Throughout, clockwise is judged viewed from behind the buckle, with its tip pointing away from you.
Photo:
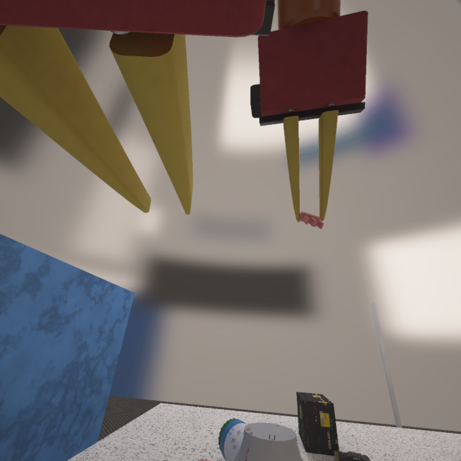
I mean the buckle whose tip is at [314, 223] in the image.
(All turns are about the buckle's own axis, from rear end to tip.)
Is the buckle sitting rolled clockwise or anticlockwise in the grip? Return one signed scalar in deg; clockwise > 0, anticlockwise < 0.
-21
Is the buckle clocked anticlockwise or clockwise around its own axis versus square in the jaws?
anticlockwise
